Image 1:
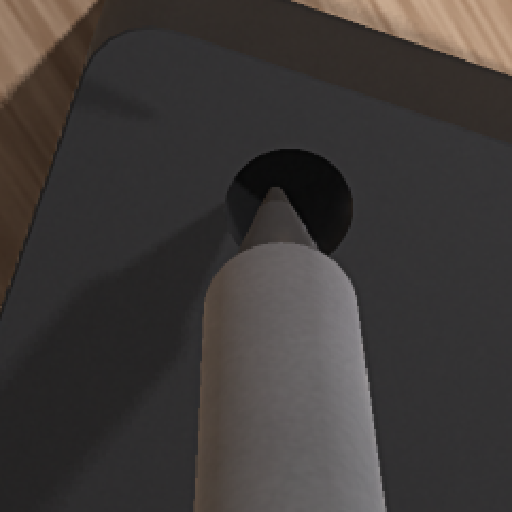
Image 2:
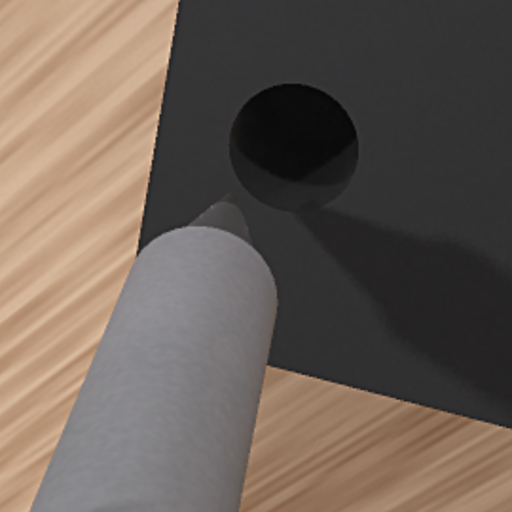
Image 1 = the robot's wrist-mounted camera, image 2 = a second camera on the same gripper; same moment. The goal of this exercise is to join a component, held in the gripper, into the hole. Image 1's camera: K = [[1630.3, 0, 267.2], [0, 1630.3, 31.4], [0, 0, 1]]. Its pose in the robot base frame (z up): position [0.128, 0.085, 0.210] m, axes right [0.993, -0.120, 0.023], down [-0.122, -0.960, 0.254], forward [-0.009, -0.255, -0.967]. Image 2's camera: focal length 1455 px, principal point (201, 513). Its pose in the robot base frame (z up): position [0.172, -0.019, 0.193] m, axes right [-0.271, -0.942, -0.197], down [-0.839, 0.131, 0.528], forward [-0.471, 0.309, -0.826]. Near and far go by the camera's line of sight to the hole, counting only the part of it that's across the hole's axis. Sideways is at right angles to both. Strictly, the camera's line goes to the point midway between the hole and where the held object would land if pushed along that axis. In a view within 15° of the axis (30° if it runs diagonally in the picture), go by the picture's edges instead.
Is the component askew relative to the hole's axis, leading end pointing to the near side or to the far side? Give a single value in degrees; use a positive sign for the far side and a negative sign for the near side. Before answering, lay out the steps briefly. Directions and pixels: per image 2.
If it were straight, the component would be seen about 23° from end-on
It's seen about 21° from end-on
Its back end leans 23 - 21 = 2° to the near side, so its leading end points to the far side
Final answer: 2
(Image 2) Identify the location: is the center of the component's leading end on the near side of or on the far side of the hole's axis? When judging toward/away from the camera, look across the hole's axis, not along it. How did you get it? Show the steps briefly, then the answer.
Image 2: leading end at (231, 199), hole at (293, 149)
Image 1: leading end at (275, 192), hole at (288, 209)
Let g be the gap along the axis, d the offset away from image 2's camera, and s the offset to the right in image 2
s ≈ -3.8 mm
In image 2 it looks 7.7 mm out along the axis: 0.34 g + 0.94 d + 0.03 s = 7.7
In image 1 it looks -2.0 mm out along the axis: 0.36 g - 0.58 d + 0.73 s = -2.0
Solving: g = 9.8 mm, d = 4.8 mm
Final answer: Far side
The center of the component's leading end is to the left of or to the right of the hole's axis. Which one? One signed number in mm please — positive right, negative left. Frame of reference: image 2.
-3.8
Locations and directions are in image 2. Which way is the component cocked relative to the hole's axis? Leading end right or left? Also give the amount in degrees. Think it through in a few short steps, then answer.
Leading end at (231, 199)
50 mm back along its center line: (166, 415)
If it were straight, that would be at (121, 413)
The difference has a component of 41.5 px right
At about 12.27 px/mm, that's 41.5 / 12.27 = 3.4 mm
Its back end leans asin(3.4 / 50) = 4° that way, so its leading end points left
Final answer: Left, 4°
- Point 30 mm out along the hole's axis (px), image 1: (299, 318)
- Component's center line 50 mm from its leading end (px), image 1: (286, 451)
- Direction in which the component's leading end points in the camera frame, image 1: [-0.01, -0.33, 0.95]
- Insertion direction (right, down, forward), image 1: [-0.02, -0.25, 0.97]
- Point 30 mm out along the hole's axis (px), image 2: (248, 248)
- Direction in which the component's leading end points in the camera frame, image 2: [0.12, -0.53, 0.84]
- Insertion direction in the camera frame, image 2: [0.20, -0.53, 0.83]
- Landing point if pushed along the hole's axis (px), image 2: (246, 169)
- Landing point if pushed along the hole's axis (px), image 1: (272, 162)
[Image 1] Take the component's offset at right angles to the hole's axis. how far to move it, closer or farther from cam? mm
farther, 5.9 mm
